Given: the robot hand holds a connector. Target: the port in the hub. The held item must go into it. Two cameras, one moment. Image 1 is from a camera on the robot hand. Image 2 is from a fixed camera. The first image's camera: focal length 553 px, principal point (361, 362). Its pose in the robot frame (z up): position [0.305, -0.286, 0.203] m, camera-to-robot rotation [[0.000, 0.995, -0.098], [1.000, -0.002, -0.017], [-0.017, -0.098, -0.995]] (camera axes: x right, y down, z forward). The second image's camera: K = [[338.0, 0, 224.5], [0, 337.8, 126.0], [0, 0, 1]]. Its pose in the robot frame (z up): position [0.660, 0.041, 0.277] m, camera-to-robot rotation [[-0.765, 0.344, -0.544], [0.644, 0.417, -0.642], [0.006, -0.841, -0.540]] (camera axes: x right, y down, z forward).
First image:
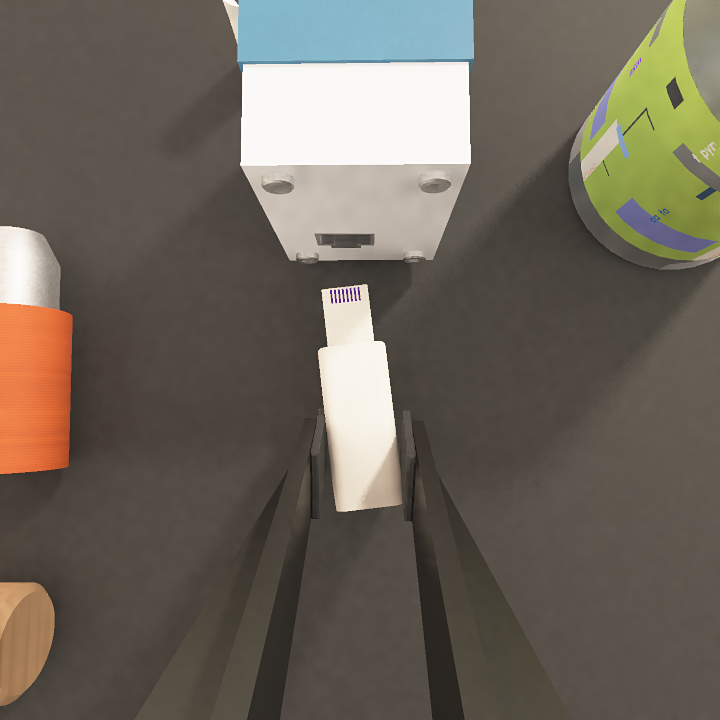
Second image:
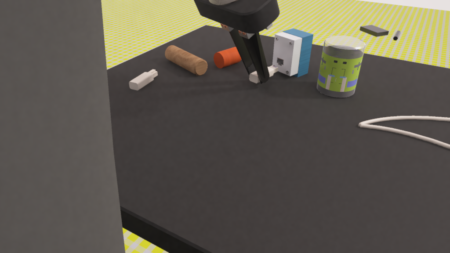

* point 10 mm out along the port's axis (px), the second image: (275, 62)
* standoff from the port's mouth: 10.2 mm
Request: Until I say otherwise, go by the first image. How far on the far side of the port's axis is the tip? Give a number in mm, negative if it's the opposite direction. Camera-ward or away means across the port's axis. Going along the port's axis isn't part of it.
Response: 9.3
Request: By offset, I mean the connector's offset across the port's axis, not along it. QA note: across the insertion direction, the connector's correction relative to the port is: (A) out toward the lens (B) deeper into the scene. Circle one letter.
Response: A
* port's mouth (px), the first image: (345, 239)
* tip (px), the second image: (275, 68)
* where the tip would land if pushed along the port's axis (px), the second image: (279, 66)
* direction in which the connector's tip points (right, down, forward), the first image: [-0.12, -0.99, 0.10]
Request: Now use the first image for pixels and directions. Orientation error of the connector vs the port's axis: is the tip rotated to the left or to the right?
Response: left
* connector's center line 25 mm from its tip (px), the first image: (356, 385)
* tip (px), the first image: (344, 289)
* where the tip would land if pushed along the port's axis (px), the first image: (344, 250)
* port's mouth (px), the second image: (280, 61)
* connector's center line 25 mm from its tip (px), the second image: (265, 72)
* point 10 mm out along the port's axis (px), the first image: (345, 279)
